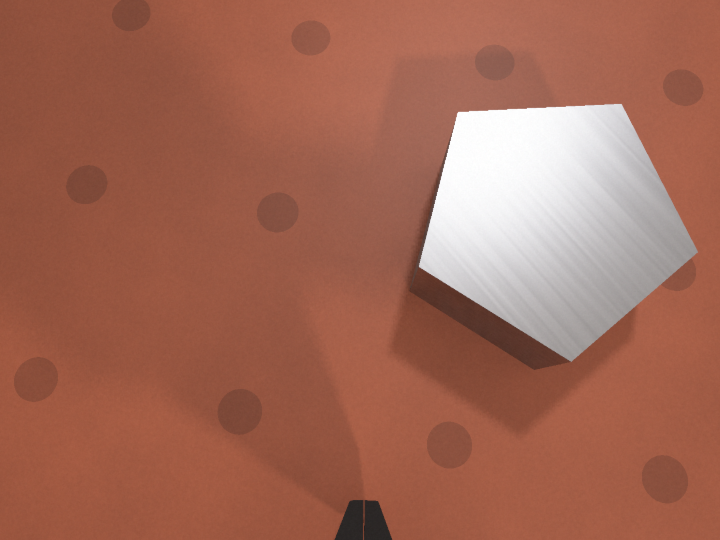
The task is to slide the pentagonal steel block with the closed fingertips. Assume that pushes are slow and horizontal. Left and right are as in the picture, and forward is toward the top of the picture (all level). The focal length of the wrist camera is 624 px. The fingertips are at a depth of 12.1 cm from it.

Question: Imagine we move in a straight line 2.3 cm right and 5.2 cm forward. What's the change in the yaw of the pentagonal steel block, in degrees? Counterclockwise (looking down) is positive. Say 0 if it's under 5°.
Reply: -16

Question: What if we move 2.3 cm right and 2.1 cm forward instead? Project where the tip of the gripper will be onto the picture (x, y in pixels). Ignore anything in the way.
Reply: [480, 409]
